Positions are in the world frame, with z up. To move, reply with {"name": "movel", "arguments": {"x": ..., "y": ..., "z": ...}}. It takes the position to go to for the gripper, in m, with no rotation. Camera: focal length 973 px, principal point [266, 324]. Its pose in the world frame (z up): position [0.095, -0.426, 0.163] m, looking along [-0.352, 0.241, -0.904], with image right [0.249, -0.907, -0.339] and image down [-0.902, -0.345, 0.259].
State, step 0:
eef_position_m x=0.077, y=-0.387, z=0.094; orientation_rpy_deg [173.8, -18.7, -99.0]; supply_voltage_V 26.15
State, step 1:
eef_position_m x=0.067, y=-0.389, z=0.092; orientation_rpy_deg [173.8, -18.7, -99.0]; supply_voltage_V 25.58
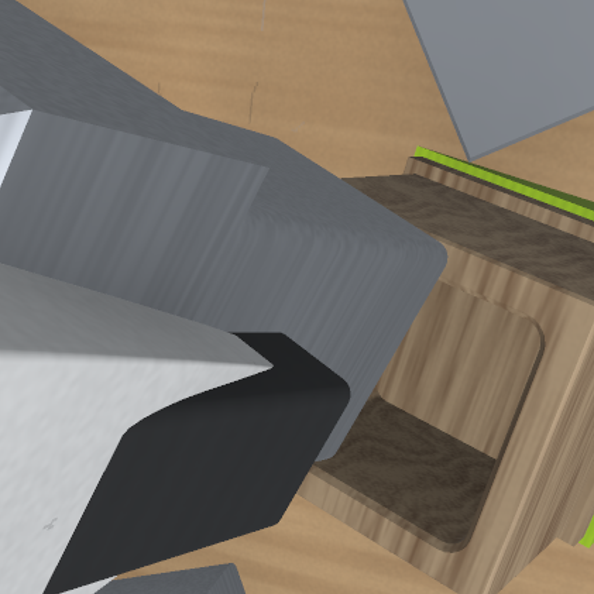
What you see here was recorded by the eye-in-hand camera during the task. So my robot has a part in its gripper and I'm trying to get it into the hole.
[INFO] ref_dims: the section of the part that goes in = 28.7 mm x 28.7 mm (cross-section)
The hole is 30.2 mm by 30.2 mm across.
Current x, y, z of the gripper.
x=0.067, y=-0.389, z=0.092

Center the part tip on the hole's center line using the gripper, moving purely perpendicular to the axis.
{"name": "movel", "arguments": {"x": 0.058, "y": -0.400, "z": 0.095}}

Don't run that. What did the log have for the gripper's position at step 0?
x=0.077, y=-0.387, z=0.094
